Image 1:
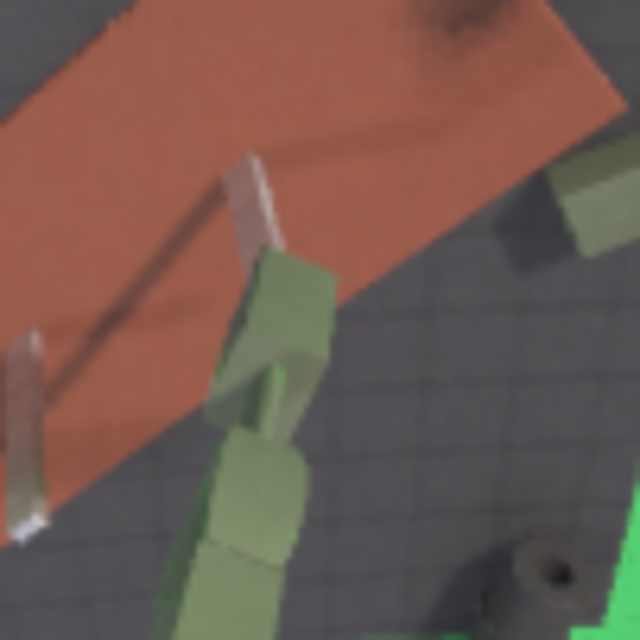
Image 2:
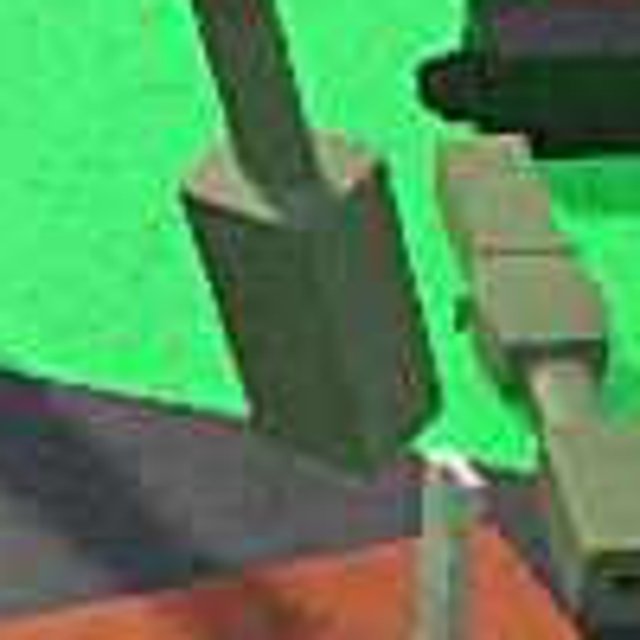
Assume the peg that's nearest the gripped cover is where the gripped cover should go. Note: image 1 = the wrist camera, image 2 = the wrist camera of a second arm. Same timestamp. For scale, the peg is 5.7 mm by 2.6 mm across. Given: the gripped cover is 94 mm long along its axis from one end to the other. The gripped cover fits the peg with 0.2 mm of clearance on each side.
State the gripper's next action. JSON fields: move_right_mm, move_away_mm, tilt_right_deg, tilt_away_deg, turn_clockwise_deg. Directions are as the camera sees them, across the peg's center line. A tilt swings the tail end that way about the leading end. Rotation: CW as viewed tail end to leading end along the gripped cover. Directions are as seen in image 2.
{"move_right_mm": 8.7, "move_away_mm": -1.7, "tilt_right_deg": 14, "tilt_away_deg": 10, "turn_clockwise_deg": 28}
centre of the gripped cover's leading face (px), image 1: (282, 301)
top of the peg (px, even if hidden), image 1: (283, 346)
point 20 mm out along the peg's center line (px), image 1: (306, 447)
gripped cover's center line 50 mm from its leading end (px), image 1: (236, 517)
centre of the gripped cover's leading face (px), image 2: (351, 421)
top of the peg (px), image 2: (455, 462)
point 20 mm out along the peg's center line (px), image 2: (473, 234)
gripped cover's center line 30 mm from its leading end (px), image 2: (259, 99)
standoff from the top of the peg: 2.1 mm
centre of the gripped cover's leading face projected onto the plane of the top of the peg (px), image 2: (350, 443)
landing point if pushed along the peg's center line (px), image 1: (280, 292)
